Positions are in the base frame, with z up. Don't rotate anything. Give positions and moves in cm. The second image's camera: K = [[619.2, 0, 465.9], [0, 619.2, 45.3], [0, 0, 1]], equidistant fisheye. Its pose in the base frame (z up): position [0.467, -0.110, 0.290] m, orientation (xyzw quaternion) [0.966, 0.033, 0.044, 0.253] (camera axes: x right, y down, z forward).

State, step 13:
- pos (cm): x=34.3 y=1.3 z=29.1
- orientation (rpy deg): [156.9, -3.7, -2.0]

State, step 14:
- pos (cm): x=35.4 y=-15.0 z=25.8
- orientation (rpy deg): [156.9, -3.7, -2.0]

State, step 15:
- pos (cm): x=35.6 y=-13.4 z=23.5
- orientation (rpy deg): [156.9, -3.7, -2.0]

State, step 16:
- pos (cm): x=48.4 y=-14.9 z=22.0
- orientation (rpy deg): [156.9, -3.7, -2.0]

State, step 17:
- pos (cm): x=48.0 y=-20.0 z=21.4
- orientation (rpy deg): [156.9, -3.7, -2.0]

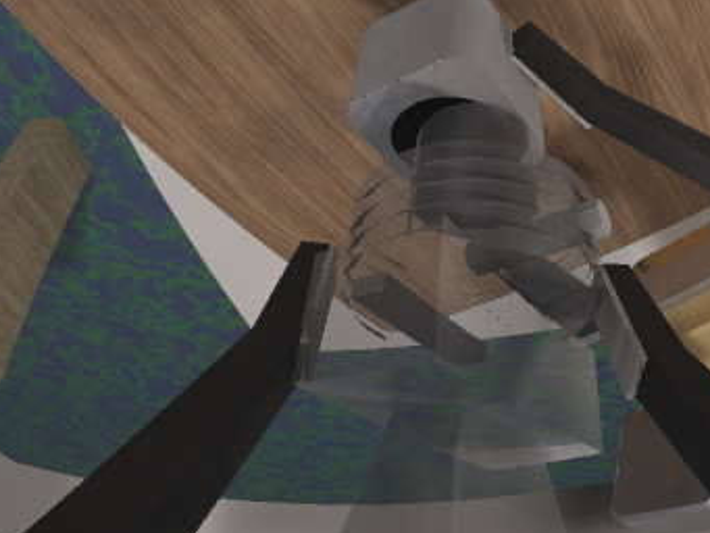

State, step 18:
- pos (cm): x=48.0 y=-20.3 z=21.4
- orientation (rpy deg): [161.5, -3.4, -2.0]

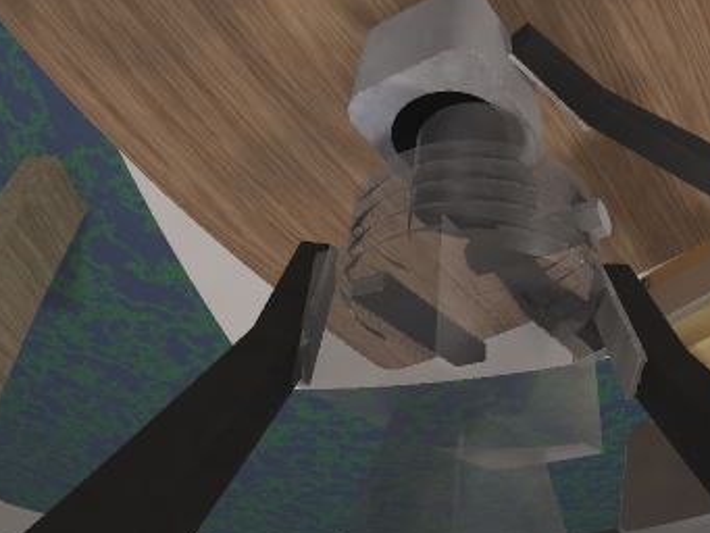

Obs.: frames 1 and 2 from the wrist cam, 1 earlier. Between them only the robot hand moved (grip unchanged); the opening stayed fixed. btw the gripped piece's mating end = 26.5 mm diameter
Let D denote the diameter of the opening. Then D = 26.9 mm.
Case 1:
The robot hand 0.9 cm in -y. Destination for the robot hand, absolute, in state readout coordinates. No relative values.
x=48.0 y=-21.2 z=21.4
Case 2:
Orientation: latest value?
[161.5, -3.4, -2.0]
